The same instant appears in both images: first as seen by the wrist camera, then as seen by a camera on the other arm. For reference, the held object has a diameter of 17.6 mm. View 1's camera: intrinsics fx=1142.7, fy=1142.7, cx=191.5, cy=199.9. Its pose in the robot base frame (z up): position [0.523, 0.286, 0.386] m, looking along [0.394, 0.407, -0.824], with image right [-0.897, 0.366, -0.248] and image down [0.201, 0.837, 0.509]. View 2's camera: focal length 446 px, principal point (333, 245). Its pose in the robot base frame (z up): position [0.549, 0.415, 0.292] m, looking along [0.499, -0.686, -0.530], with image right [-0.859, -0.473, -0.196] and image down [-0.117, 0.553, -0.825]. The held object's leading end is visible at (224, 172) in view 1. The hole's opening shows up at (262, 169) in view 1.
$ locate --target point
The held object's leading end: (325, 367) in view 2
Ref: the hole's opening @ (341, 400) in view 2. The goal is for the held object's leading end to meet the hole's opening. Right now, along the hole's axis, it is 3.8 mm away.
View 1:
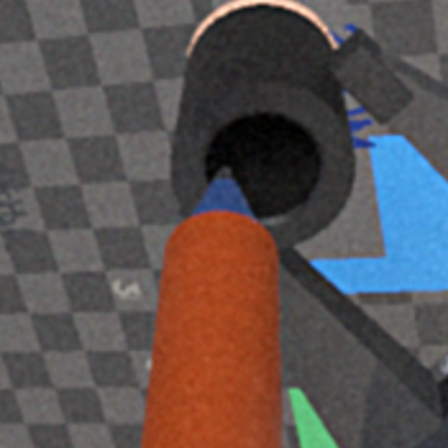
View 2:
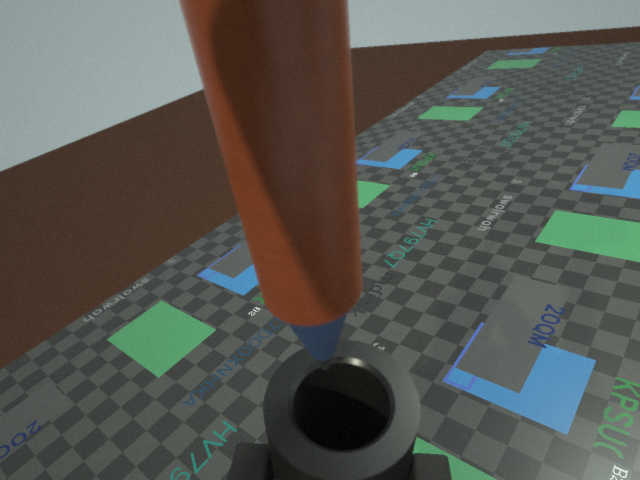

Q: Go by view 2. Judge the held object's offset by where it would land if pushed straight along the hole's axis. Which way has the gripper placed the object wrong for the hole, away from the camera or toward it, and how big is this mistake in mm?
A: Away from the camera, 5.6 mm.
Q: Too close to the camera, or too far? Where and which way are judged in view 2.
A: Too far.
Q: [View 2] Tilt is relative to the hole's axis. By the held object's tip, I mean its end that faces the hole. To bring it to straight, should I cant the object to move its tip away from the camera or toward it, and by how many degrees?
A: Tip toward the camera, 4°
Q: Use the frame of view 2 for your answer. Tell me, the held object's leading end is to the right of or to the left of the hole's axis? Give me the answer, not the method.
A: Left
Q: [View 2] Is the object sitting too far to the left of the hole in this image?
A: Yes
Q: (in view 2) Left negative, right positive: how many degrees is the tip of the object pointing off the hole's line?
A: 4°
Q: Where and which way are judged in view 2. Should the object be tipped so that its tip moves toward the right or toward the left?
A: Its tip should move toward the left.
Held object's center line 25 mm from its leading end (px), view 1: (221, 256)
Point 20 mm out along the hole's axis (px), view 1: (262, 222)
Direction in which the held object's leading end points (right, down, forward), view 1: [0.05, -0.54, 0.84]
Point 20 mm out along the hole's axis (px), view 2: (342, 337)
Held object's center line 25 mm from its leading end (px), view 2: (312, 288)
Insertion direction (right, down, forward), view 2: [0.00, 0.79, 0.62]
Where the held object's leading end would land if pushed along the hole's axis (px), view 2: (325, 377)
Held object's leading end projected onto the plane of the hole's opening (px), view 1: (225, 162)
